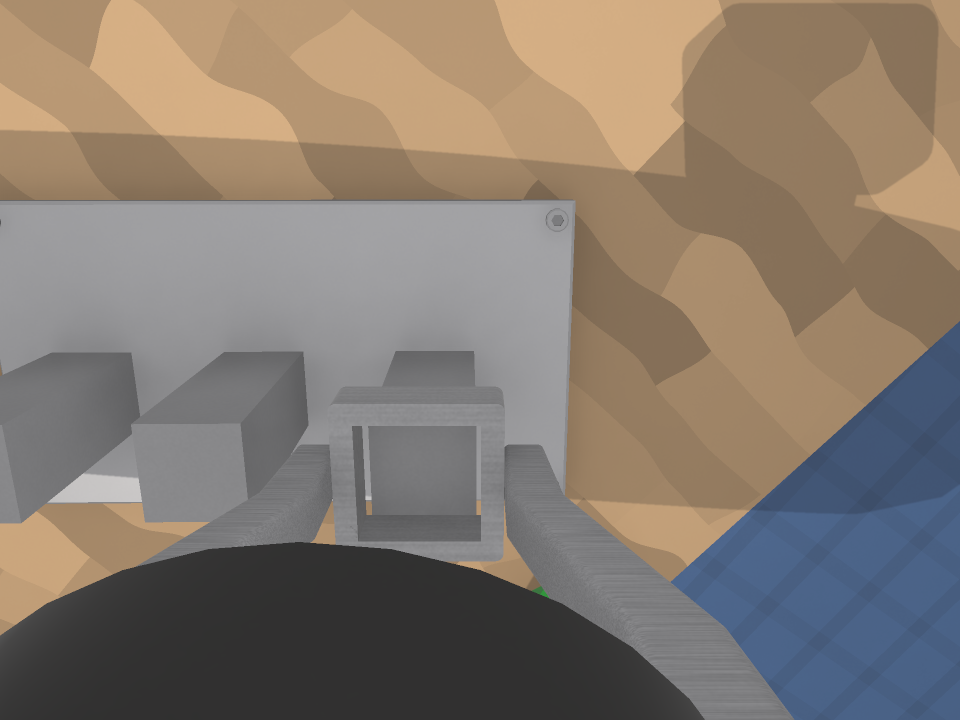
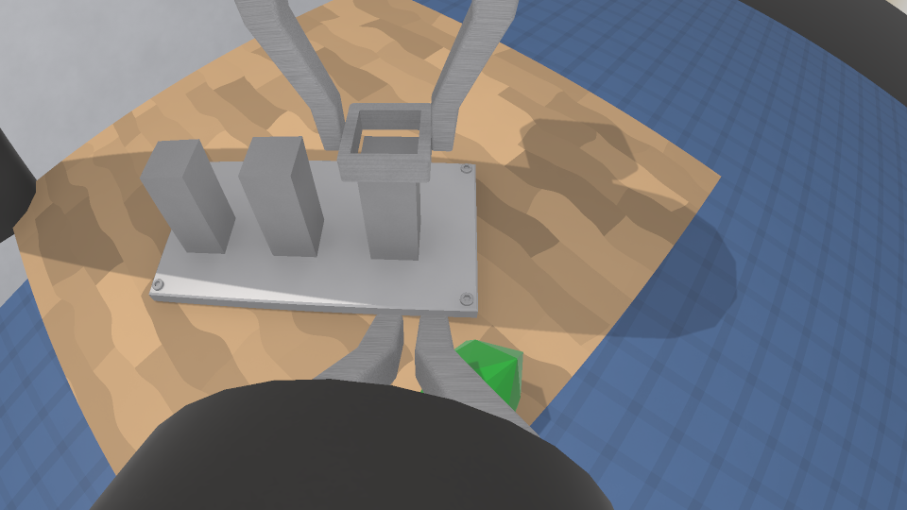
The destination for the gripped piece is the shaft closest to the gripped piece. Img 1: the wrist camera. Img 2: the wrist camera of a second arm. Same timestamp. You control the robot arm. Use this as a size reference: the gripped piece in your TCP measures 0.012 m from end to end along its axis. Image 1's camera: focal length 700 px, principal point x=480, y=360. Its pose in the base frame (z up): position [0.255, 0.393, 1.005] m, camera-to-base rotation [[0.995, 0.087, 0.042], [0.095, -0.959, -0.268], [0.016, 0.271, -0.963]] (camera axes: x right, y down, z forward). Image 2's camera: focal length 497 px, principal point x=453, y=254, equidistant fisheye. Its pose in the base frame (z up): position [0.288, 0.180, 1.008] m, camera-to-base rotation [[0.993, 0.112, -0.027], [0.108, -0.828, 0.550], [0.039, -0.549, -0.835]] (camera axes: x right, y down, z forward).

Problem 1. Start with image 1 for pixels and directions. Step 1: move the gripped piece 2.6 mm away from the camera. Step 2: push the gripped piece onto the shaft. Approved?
Yes. It's already straight, so go ahead.
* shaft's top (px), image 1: x=423, y=472
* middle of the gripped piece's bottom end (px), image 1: x=422, y=462
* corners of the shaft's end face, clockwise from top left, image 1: x=368, y=422, x=476, y=422, x=476, y=519, x=372, y=520
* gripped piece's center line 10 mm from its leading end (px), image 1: x=418, y=481
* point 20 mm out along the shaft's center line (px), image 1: x=417, y=514
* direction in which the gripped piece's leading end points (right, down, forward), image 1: [0.00, -0.27, 0.96]
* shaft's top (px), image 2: x=388, y=156
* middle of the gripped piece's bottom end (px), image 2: x=389, y=150
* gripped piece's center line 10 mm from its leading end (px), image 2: x=387, y=133
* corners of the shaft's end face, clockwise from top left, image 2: x=364, y=136, x=419, y=137, x=415, y=177, x=356, y=176
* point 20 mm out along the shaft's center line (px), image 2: x=385, y=120
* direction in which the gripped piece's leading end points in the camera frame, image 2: [-0.02, 0.55, 0.84]
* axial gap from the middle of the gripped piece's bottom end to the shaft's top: 0.5 mm
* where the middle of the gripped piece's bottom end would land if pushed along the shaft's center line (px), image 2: x=389, y=151
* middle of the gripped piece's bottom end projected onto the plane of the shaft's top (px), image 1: x=422, y=461
